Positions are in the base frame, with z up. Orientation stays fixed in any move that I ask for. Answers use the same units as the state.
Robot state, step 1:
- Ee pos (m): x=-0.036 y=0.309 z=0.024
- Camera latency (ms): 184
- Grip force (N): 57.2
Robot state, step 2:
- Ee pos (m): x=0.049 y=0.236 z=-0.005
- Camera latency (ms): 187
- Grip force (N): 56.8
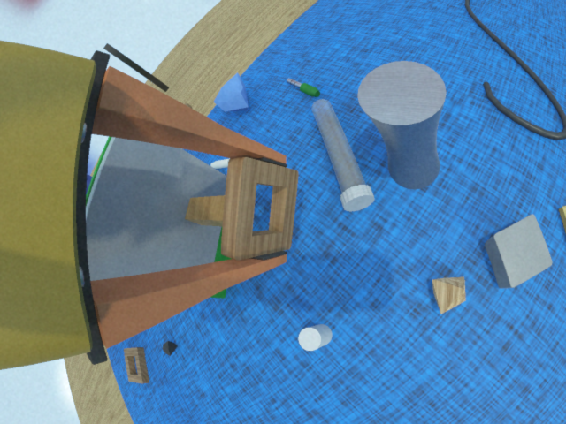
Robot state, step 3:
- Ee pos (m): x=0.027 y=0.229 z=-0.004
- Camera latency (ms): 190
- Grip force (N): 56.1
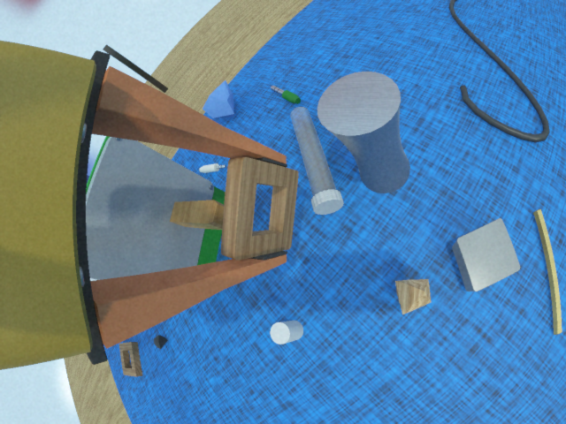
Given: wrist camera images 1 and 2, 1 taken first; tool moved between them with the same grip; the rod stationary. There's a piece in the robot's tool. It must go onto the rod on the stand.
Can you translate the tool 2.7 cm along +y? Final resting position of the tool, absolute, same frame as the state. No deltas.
x=0.027 y=0.256 z=-0.004
